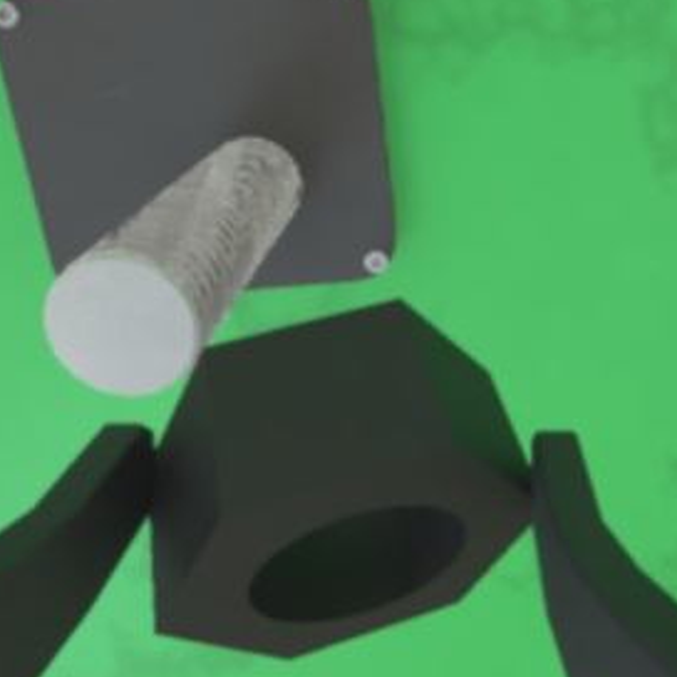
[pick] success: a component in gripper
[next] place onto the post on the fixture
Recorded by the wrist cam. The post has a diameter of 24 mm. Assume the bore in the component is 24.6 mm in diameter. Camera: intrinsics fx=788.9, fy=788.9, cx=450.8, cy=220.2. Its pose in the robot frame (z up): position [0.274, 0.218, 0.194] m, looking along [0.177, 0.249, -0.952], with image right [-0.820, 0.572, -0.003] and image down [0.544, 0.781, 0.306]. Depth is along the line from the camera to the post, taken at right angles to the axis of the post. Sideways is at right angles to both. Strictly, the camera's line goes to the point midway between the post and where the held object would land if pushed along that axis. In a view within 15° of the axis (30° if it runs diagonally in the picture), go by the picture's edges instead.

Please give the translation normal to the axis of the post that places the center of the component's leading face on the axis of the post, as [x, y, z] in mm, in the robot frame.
[24.5, -21.9, 0.0]
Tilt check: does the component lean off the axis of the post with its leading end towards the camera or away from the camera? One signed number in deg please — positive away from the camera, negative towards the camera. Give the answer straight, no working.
-12
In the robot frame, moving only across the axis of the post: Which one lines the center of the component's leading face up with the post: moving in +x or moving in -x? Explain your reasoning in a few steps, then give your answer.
Move right ≈ -29.8 mm, along [-0.40, 0.92, 0.00]
Move away from the camera ≈ 13.9 mm, along [0.92, 0.40, 0.00]
x: -29.8 × -0.4 + 13.9 × 0.92 = 24.7 mm
=> +x
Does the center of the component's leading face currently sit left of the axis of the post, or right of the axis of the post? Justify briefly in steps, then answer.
Leading end at (325, 415), post at (121, 328)
Gap along the axis ≈ 17.2 mm
Pushed straight on, it lands at (343, 352)
Its miss has a component of 204.1 px right
Scale that way ≈ 6.84 px/mm
Offset = 204.1 / 6.84 = 29.8 mm
=> right
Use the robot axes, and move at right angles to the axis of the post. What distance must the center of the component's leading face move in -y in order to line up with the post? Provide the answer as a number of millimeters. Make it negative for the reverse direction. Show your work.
Move right ≈ -29.8 mm, along [-0.40, 0.92, 0.00]
Move away from the camera ≈ 13.9 mm, along [0.92, 0.40, 0.00]
y: -29.8 × 0.92 + 13.9 × 0.4 = -21.9 mm
=> 21.9
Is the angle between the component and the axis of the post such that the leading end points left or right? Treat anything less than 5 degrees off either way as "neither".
left
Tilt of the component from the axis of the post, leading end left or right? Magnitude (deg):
left, 28 degrees
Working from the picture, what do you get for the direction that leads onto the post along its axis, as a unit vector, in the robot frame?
[0.00, 0.00, -1.00]
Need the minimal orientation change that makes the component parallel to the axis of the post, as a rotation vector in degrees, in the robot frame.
[31, 1, 0]
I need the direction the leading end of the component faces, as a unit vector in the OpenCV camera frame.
[-0.30, -0.65, 0.69]
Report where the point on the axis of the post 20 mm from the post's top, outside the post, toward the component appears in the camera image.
(56, 399)
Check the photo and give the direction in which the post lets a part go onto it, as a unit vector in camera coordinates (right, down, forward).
[0.00, -0.31, 0.95]
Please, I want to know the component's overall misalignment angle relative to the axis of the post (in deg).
31 degrees
